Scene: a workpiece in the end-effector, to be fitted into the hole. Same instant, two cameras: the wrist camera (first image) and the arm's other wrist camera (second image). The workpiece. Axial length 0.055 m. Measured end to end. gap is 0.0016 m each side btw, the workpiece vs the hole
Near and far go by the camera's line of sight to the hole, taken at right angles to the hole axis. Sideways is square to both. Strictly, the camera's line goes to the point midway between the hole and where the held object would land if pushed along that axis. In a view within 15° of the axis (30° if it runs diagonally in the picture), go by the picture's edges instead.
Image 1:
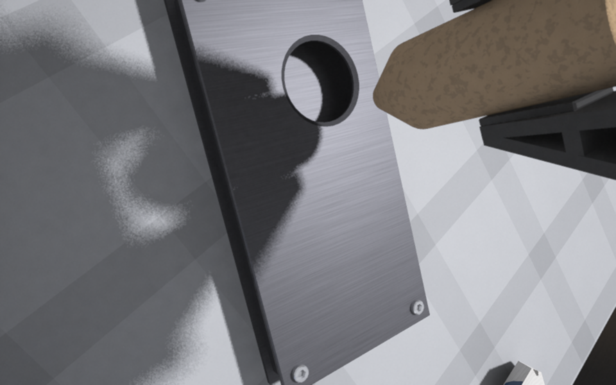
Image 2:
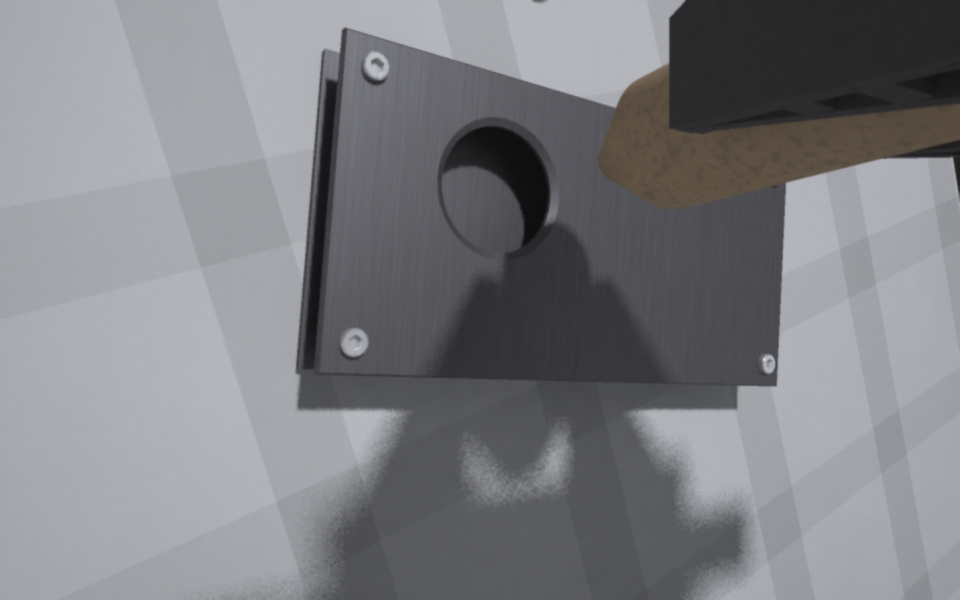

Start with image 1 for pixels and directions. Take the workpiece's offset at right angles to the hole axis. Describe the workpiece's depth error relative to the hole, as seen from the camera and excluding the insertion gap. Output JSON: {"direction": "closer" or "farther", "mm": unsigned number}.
{"direction": "farther", "mm": 2}
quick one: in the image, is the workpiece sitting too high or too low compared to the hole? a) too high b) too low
b
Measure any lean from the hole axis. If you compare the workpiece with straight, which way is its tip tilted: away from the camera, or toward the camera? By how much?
Toward the camera, 4 degrees
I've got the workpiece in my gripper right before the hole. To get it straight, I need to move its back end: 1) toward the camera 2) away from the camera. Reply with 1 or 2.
1
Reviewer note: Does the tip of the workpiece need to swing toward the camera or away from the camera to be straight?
The tip needs to swing 4° away from the camera.
